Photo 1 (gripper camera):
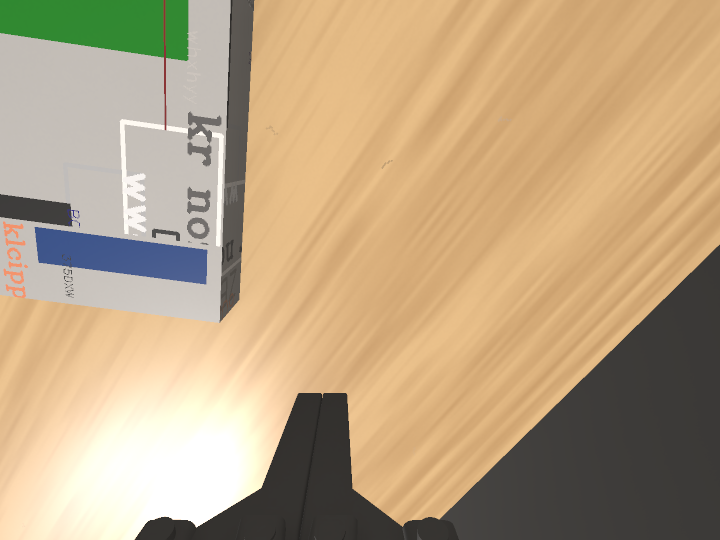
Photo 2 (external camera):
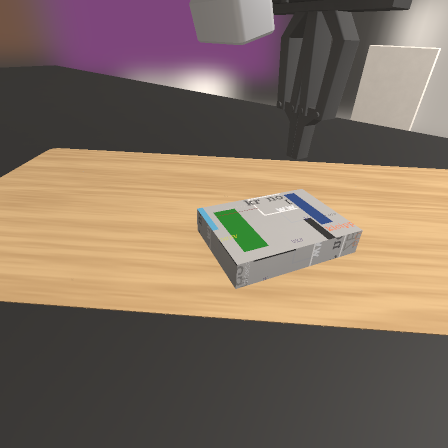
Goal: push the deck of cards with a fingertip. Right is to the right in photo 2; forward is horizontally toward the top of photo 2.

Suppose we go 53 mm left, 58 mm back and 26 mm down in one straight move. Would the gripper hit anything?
Yes
